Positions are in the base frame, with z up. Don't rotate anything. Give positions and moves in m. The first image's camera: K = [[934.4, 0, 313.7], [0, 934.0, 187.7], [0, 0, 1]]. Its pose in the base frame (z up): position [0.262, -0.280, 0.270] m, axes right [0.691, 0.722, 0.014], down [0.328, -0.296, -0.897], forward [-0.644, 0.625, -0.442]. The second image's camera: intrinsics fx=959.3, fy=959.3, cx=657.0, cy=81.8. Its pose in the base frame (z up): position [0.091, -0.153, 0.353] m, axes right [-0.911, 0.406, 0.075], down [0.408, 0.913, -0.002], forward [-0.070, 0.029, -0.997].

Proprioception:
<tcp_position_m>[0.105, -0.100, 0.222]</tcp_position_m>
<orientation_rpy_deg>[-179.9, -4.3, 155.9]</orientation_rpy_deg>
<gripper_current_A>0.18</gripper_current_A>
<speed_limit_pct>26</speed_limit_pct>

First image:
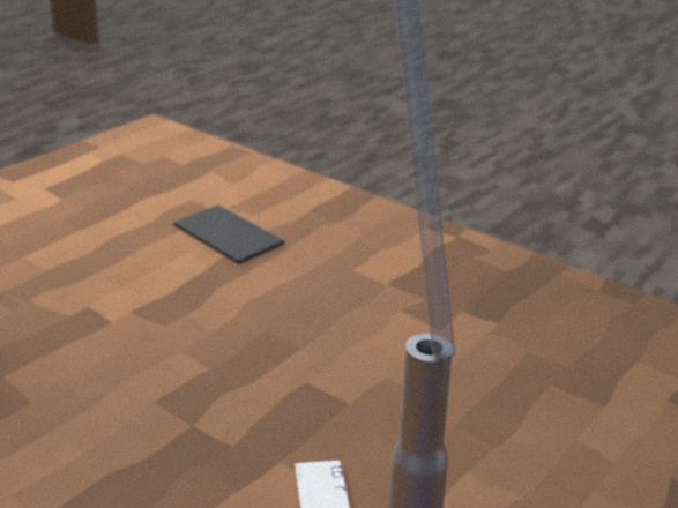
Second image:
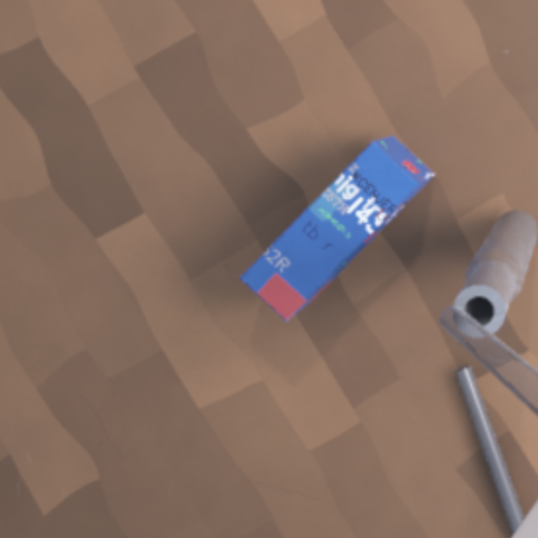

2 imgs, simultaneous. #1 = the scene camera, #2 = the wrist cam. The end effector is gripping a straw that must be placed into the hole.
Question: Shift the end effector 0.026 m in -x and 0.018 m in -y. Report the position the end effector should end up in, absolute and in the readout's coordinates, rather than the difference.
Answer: [0.079, -0.118, 0.222]

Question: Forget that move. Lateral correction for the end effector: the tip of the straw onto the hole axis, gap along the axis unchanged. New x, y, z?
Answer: [0.099, -0.099, 0.222]
